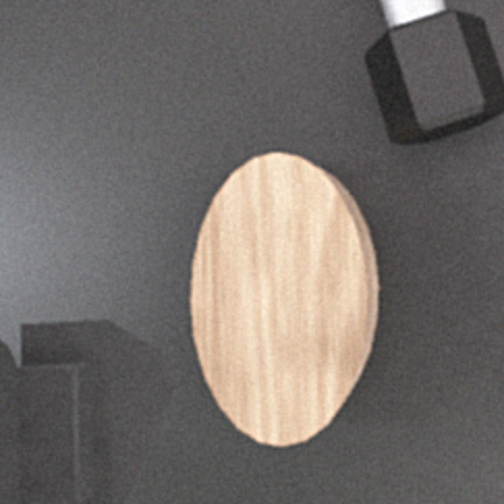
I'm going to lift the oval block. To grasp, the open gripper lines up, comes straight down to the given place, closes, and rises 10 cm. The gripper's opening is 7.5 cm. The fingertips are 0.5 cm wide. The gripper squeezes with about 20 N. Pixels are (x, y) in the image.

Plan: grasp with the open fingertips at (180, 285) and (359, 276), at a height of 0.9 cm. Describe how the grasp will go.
A finger hits the oval block on the way in.
